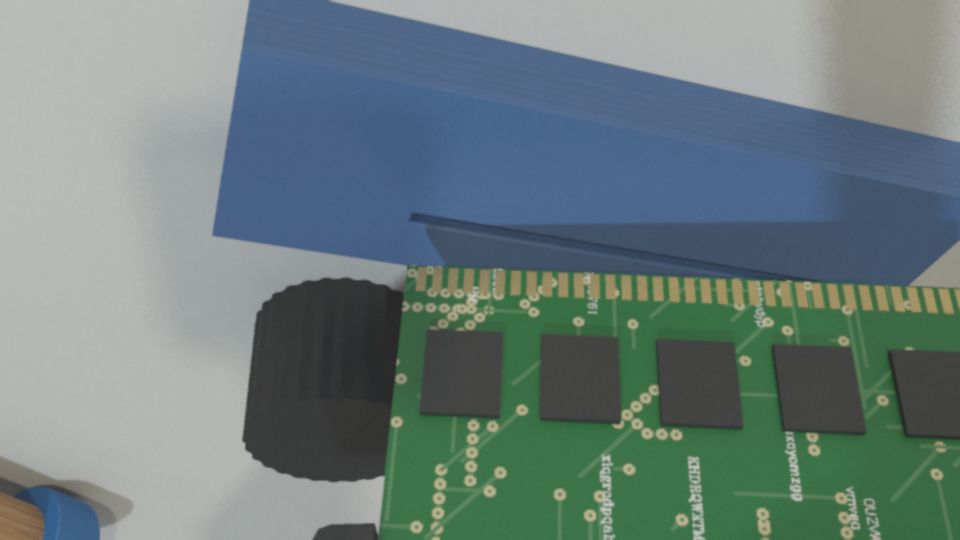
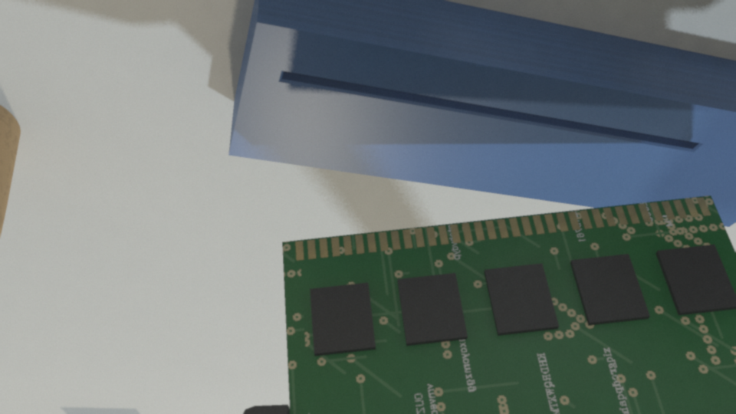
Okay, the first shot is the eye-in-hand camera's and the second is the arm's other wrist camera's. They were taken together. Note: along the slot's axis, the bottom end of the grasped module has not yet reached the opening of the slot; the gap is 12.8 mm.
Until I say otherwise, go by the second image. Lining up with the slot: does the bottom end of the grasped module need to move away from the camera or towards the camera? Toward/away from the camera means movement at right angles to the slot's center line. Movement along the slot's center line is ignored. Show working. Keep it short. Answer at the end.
The second image: leading end at (497, 220), slot at (504, 114)
The first image: leading end at (690, 279), slot at (653, 259)
Let g be the gap along the axis, d the offset away from the second image's camera, and s the offset to the right in the second image
s ≈ -3.2 mm
In the second image it looks 17.4 mm out along the axis: 0.81 g + 0.59 d + 0.01 s = 17.4
In the first image it looks 3.4 mm out along the axis: 0.81 g - 0.59 d - 0.05 s = 3.4
Solving: g = 12.8 mm, d = 12.0 mm
Answer: towards

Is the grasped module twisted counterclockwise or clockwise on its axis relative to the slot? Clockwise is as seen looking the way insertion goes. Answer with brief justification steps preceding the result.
Across its leading end, its midline runs from (291, 242) to (700, 198)
Matched to the slot, that would run from (293, 206) to (671, 232)
So it's rolled about 18° counterclockwise
Answer: counterclockwise

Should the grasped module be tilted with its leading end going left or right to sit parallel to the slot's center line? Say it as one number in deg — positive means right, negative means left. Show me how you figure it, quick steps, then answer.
Leading end at (497, 220)
30 mm back along its center line: (537, 391)
If it were straight, that would be at (516, 396)
The difference has a component of 21.8 px right
At about 6.88 px/mm, that's 21.8 / 6.88 = 3.2 mm
Its tail end leans asin(3.2 / 30) = 6° that way, so its leading end points left
Answer: 6

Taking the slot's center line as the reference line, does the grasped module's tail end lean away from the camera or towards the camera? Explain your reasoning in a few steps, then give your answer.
Leading end at (497, 220)
30 mm back along its center line: (537, 391)
If it were straight, that would be at (516, 396)
The difference has a component of 2.5 px towards the camera
At about 1.85 px/mm, that's 2.5 / 1.85 = 1.4 mm
Its tail end leans asin(1.4 / 30) = 3° that way, so its leading end points away from the camera
Answer: towards

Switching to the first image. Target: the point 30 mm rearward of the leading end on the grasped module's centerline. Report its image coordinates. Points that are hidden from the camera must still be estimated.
(709, 505)

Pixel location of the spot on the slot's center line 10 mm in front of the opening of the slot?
(664, 315)

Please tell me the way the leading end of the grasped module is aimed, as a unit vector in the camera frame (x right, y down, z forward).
[0.05, -0.84, 0.54]

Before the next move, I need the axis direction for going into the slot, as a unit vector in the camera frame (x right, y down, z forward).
[-0.05, -0.80, 0.60]

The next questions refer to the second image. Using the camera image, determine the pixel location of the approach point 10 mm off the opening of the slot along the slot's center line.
(510, 166)

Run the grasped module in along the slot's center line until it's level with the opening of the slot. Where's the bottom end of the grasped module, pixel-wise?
(490, 157)

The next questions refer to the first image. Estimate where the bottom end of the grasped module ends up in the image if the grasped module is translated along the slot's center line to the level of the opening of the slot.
(674, 203)

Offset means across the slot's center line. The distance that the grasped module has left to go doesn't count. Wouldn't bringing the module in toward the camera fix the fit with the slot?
No

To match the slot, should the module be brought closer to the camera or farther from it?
Farther
